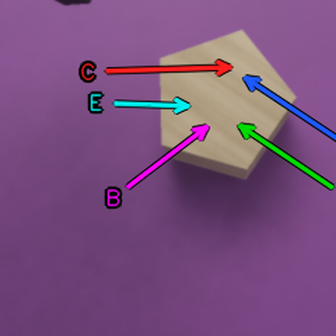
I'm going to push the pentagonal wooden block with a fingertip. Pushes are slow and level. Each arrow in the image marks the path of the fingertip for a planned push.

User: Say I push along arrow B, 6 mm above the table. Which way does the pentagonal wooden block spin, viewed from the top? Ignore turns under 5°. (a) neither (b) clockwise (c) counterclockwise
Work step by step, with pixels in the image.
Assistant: The push goes from (128, 186) to (206, 127).
In the image, it goes mostly right.
The center of mass is at (222, 108). Projected to the push's height, it's at (222, 114).
The push's line passes through the center of mass.
Pushing right, through the center of mass, slides it with almost no turn.
Answer: a
